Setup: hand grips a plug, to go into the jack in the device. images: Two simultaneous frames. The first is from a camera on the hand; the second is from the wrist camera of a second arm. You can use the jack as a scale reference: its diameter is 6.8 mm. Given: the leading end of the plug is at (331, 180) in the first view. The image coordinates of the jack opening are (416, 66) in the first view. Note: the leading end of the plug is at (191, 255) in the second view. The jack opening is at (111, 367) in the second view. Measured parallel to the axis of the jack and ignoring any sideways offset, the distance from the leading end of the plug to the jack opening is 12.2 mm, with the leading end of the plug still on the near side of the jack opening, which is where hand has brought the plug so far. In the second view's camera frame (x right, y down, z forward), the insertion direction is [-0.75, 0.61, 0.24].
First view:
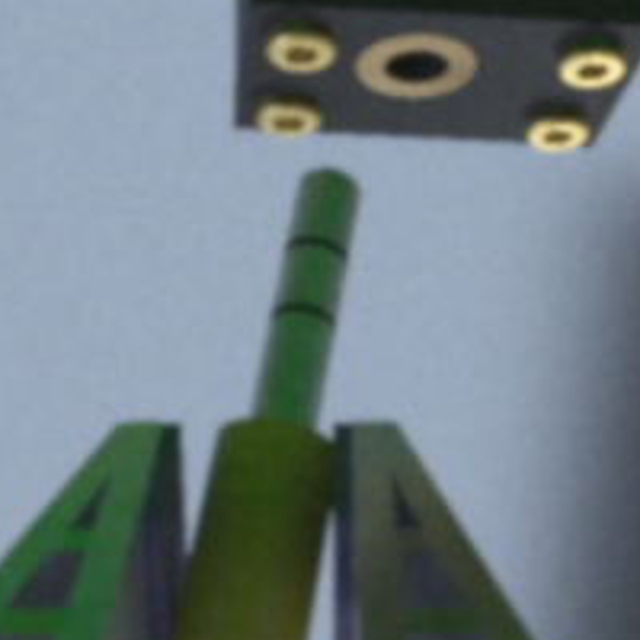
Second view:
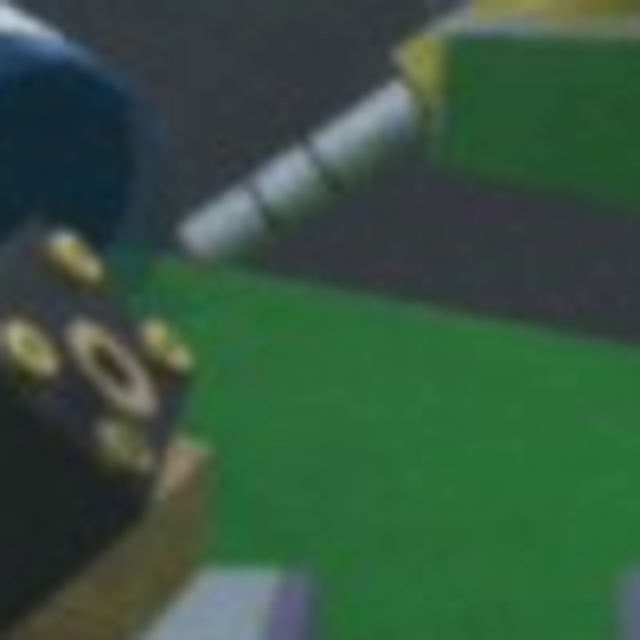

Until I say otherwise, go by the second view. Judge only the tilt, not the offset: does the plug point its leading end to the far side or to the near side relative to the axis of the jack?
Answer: Near side
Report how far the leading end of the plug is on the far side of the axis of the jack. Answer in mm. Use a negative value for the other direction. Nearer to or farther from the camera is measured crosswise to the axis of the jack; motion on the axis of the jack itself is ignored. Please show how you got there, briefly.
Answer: The second view: leading end at (191, 255), jack at (111, 367)
The first view: leading end at (331, 180), jack at (416, 66)
Let g be the gap along the axis, d the offset away from the second view's camera, and s the offset downward in the second view
s ≈ -3.4 mm
In the second view it looks 14.3 mm out along the axis: 0.94 g + 0.35 d = 14.3
In the first view it looks -8.7 mm across the axis (right is positive): -0.94 d + 0.34 s = -8.7
Solving: g = 12.2 mm, d = 8.0 mm
=> 8.0
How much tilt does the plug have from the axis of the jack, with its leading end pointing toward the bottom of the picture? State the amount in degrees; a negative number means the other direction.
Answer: -7
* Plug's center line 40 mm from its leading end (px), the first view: (257, 549)
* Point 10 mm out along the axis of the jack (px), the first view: (418, 155)
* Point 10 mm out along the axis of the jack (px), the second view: (179, 308)
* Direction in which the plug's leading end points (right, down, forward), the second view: [-0.83, 0.56, 0.02]
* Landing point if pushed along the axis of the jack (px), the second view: (110, 326)
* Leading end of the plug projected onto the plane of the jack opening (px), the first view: (330, 72)
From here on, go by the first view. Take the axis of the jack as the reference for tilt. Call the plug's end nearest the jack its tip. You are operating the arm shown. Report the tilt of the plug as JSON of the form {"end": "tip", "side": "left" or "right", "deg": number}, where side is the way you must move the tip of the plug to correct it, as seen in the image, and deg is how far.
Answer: {"end": "tip", "side": "left", "deg": 9}
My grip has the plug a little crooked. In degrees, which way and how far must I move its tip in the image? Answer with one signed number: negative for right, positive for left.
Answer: 9°
